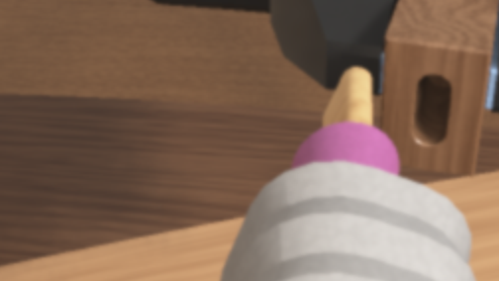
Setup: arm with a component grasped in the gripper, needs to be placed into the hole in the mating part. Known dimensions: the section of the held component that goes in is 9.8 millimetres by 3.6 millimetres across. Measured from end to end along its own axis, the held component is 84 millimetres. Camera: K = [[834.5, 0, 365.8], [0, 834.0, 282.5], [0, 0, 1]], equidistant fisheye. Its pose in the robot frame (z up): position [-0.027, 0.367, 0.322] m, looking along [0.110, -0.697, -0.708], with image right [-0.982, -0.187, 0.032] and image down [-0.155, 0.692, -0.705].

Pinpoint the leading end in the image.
(346, 97)

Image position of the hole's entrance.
(431, 111)

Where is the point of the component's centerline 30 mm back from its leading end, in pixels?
(342, 262)

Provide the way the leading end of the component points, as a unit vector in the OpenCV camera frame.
[0.00, -0.70, 0.71]

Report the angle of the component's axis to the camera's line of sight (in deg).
32°

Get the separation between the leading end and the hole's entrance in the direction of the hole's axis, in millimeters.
2 mm

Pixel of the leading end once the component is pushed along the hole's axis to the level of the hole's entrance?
(349, 91)

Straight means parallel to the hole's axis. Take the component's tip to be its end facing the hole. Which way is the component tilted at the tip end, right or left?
Left

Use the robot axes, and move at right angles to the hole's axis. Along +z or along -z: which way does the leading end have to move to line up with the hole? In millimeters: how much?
-z, 1 mm

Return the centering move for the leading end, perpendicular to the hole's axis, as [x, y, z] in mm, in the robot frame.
[-10.6, 0.0, -1.3]

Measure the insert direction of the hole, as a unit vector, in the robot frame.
[0.00, -1.00, -0.01]

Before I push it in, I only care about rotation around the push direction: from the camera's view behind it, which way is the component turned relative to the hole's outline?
Clockwise

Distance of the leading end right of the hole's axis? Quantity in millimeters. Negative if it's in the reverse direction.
-11

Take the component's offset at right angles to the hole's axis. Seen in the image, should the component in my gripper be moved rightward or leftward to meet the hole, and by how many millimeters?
Rightward, 11 mm
